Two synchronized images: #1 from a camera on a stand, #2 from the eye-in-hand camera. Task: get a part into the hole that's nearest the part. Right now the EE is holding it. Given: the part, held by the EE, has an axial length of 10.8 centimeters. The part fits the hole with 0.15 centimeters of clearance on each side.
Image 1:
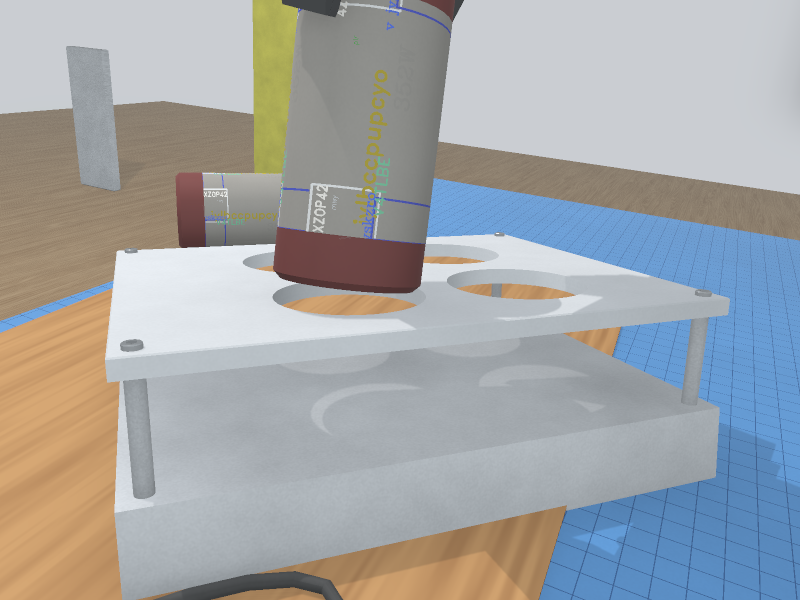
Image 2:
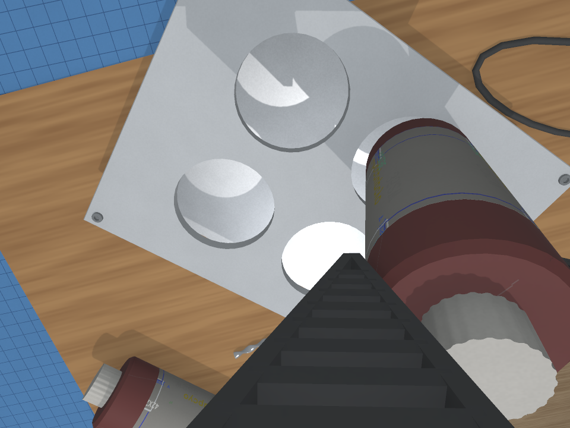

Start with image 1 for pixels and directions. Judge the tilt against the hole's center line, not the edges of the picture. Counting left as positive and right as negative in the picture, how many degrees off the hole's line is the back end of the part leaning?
-6°

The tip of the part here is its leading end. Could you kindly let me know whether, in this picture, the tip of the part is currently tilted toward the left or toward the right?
The tip is tilted toward the left.

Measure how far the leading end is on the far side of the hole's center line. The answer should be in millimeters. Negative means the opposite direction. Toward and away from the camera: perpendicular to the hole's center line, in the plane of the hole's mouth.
-5

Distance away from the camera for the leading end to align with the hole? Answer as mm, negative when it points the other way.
5

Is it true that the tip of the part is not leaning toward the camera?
No

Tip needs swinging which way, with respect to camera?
Away from the camera.
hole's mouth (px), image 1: [349, 294]
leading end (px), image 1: [346, 283]
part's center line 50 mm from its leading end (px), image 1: [365, 111]
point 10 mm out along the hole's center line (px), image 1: [349, 262]
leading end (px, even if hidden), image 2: [418, 168]
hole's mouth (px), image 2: [404, 169]
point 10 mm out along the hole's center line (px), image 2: [410, 178]
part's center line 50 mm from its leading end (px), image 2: [437, 226]
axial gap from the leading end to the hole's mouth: 5 mm
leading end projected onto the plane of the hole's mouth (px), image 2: [415, 164]
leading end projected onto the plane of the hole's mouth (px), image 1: [346, 298]
